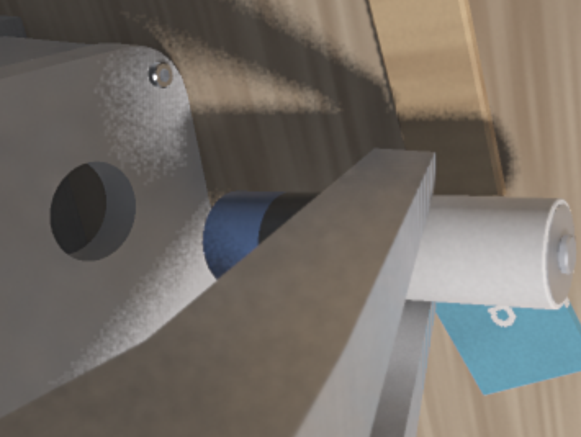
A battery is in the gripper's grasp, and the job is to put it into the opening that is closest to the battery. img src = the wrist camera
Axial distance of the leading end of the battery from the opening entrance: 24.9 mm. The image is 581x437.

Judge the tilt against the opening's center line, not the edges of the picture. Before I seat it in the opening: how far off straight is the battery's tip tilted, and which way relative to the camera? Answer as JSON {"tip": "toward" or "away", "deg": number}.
{"tip": "away", "deg": 3}

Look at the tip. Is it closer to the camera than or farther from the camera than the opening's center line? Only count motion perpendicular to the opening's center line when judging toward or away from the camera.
farther

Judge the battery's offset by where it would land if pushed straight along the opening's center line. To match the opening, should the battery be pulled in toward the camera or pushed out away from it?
Pulled in
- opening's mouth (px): (95, 211)
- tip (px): (236, 239)
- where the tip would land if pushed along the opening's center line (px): (98, 216)
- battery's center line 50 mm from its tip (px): (562, 253)
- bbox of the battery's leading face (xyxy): [200, 190, 268, 287]

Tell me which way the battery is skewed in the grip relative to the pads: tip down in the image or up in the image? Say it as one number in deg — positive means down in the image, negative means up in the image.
9
